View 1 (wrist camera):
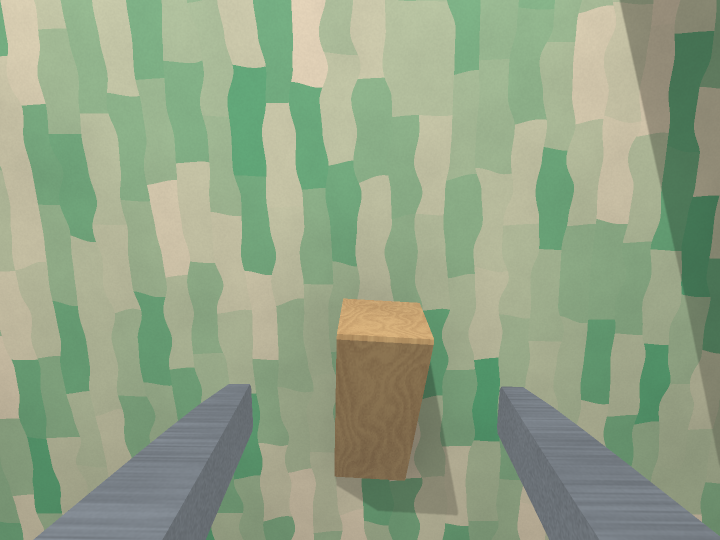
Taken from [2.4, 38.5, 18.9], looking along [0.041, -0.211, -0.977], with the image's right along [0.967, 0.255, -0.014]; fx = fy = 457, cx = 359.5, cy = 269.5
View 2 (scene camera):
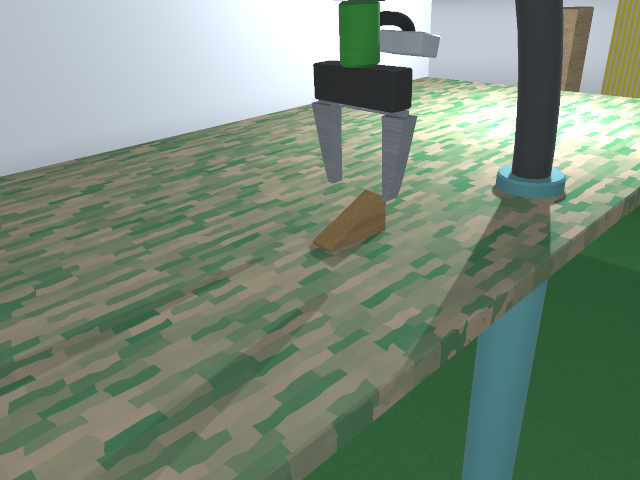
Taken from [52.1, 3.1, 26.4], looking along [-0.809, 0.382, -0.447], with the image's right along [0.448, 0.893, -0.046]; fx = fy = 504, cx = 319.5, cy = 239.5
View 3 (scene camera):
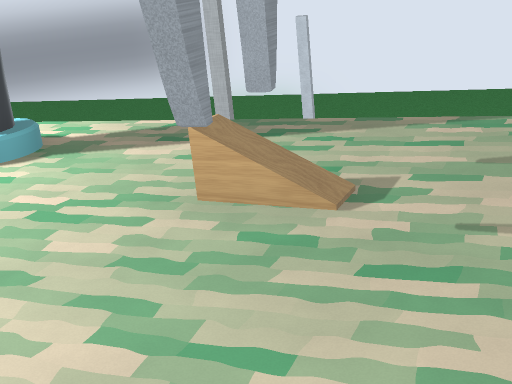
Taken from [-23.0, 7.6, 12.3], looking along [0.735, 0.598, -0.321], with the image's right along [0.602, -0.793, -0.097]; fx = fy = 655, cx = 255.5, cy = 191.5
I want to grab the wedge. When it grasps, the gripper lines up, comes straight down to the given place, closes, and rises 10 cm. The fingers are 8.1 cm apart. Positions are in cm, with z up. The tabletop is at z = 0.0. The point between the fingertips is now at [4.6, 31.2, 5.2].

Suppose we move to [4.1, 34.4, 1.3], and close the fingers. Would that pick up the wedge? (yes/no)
no

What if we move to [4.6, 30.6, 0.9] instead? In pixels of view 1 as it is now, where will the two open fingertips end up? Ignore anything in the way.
[274, 366] and [465, 368]
